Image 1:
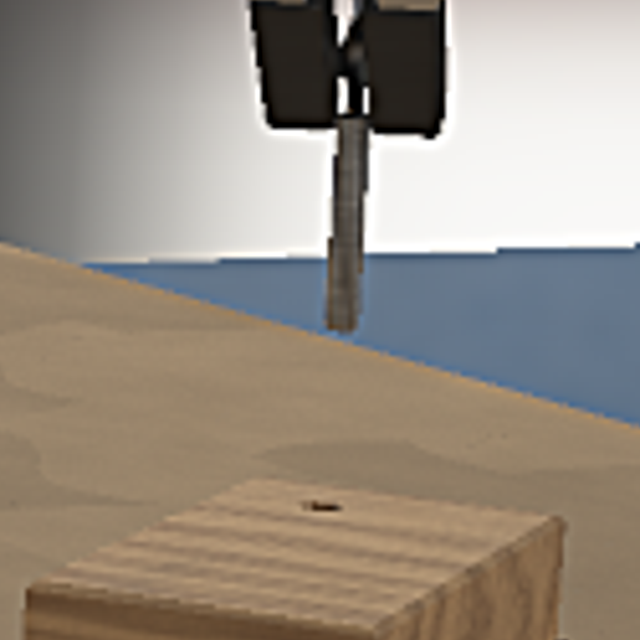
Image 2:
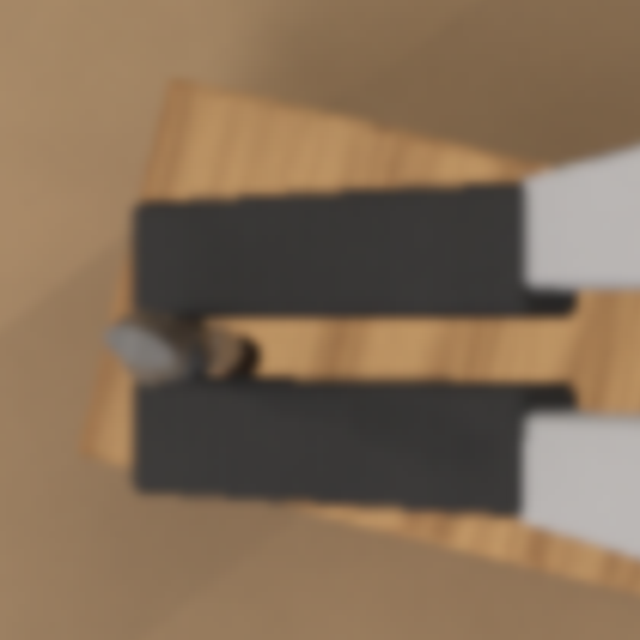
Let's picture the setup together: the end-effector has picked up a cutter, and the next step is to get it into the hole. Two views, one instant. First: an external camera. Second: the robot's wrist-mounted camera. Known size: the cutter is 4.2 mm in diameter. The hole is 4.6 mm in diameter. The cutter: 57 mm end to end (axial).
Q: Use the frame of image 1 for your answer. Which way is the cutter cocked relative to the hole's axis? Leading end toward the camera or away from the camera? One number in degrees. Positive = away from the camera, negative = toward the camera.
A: 1

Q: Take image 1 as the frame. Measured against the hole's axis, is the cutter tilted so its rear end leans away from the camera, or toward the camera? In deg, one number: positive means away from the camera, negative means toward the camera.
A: -1

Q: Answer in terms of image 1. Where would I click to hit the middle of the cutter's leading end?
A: (341, 329)

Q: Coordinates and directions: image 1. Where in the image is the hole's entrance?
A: (321, 506)

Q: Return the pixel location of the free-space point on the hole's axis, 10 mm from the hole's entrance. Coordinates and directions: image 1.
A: (326, 422)

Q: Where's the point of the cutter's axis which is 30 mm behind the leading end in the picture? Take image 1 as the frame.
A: (356, 73)

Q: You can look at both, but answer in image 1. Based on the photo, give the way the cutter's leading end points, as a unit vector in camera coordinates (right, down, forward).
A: [-0.04, 0.98, 0.19]

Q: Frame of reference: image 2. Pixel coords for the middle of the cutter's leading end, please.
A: (217, 347)

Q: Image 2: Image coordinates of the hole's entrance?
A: (240, 356)

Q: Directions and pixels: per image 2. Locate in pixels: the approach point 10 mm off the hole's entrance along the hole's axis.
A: (232, 357)

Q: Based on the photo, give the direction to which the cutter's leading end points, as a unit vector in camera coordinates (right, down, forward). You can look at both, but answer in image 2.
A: [0.06, -0.08, 0.99]

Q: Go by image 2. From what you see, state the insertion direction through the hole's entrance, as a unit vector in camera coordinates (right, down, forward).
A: [0.07, -0.08, 0.99]

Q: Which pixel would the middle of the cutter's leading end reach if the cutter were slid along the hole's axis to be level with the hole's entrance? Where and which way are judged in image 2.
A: (235, 347)

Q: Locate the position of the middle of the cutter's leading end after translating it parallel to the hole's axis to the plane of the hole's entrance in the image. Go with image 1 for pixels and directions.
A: (329, 506)

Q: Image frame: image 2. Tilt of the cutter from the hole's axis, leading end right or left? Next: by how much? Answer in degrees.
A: Left, 1°
